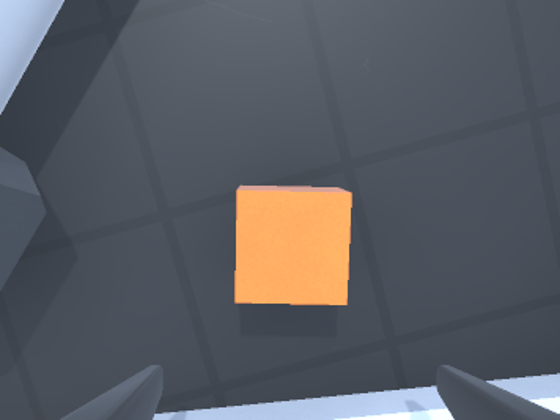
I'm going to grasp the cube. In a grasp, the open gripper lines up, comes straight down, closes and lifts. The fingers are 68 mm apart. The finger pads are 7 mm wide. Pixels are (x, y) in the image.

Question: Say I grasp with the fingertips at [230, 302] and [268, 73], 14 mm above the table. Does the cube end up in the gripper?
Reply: Yes.
